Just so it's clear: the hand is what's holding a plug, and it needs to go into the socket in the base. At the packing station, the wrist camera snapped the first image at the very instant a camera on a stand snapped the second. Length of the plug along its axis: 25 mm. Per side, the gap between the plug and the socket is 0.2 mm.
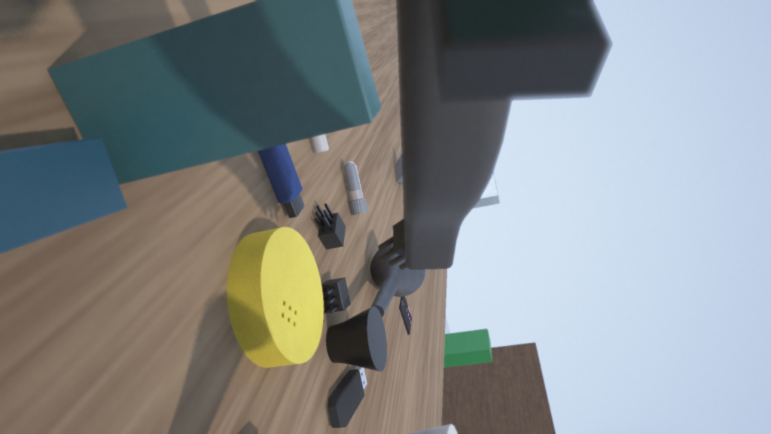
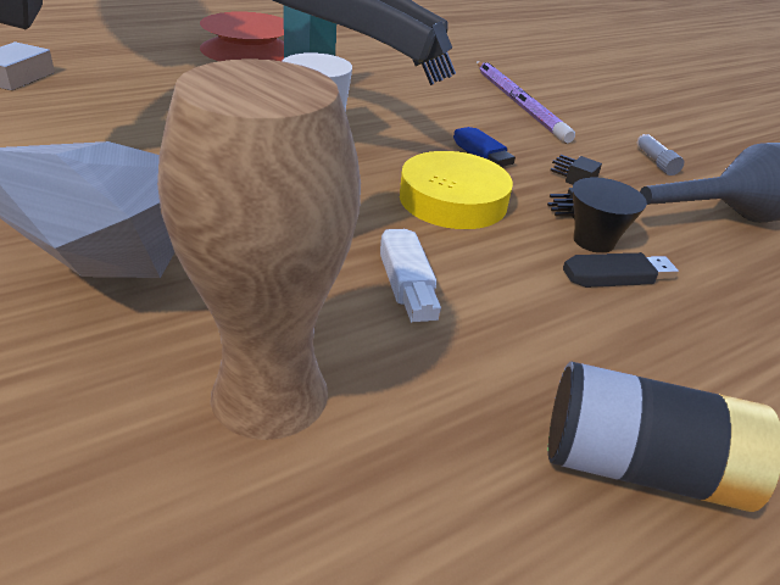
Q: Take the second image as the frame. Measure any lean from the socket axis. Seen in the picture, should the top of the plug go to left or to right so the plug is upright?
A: right
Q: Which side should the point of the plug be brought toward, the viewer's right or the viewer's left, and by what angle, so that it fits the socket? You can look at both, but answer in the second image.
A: The viewer's left, 32°
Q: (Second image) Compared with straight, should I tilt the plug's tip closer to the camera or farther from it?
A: Farther from the camera.
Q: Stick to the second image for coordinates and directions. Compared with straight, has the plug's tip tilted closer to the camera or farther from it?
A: Closer to the camera.
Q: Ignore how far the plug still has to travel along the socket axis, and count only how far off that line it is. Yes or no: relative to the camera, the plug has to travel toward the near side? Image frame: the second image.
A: Yes
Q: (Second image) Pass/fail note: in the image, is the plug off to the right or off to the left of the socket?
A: Off to the left
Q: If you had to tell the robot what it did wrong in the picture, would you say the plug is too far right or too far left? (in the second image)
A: I'd say it's too far left.
